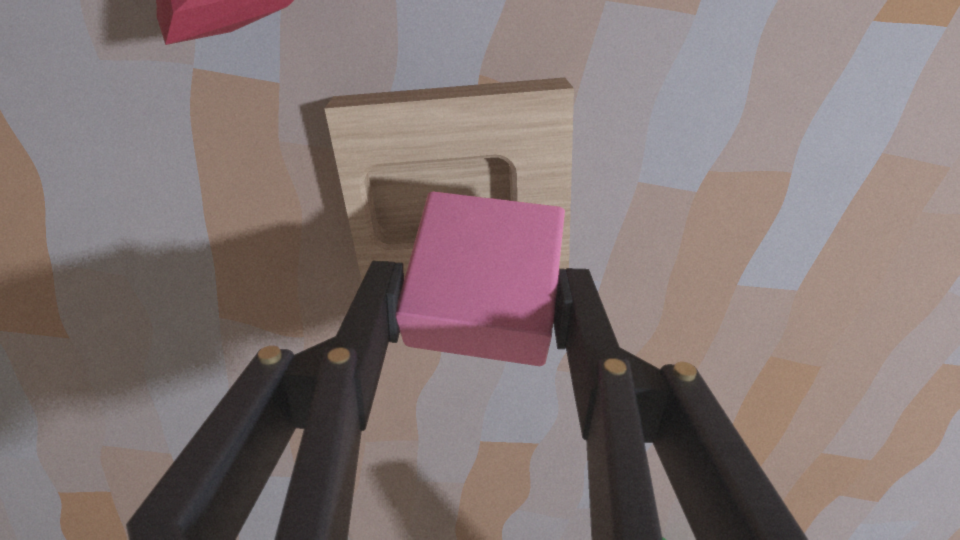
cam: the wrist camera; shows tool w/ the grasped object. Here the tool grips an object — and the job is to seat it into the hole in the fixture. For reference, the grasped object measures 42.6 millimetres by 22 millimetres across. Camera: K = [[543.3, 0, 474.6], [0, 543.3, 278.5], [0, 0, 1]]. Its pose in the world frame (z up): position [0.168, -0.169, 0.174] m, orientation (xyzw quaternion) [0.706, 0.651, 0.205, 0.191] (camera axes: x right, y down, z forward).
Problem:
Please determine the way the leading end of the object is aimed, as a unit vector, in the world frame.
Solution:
[-0.42, 0.23, -0.88]
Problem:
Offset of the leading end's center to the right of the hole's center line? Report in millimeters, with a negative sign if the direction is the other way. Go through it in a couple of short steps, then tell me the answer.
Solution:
Leading end at (495, 219), hole at (440, 204)
Gap along the axis ≈ 16.1 mm
Pushed straight in, it lands at (491, 199)
Its miss has a component of 51.2 px right
Scale that way ≈ 2.88 px/mm
Offset = 51.2 / 2.88 = 17.8 mm
Final answer: +17.8
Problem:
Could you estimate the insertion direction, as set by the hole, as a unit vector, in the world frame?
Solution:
[0.00, 0.00, -1.00]
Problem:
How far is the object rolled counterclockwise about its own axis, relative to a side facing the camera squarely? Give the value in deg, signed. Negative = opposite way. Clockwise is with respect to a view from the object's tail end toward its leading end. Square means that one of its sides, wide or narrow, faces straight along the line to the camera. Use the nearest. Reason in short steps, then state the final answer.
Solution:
Across its leading end, its midline runs from (432, 212) to (559, 227)
Square to the camera, that would run from (431, 208) to (558, 231)
So it's rolled about 6° counterclockwise
Final answer: +6
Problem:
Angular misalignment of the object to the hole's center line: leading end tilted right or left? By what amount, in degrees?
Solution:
Right, 13 degrees
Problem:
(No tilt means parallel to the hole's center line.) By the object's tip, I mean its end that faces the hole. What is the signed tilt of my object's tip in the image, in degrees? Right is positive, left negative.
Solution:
13°
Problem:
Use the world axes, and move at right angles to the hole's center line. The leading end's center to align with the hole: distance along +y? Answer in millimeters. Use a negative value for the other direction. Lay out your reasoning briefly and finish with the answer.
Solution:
Move right ≈ -17.8 mm, along [0.02, 1.00, 0.00]
Move to the far side ≈ 0.7 mm, along [1.00, -0.02, 0.00]
y: -17.8 × 1.0 + 0.7 × -0.02 = -17.8 mm
Final answer: -17.8
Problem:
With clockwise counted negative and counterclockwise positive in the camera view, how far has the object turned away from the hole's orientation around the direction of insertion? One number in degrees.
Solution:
-5°
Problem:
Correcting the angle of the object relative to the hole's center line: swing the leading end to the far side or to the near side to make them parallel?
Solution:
Far side
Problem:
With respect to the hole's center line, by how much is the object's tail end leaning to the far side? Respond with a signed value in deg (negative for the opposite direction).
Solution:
+26
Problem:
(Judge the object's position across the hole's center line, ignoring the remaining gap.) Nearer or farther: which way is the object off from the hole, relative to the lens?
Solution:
Nearer
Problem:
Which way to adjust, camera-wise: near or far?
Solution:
Far.
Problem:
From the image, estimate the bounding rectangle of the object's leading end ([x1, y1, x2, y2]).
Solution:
[429, 191, 563, 246]
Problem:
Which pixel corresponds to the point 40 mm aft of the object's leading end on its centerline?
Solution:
(474, 330)
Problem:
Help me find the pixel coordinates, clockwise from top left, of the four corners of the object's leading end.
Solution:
(429, 191), (563, 206), (556, 246), (434, 231)
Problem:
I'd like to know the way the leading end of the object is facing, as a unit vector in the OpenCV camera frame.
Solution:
[0.17, -0.84, 0.51]
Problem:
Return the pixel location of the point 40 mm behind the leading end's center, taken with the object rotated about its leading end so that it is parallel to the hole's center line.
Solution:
(506, 288)
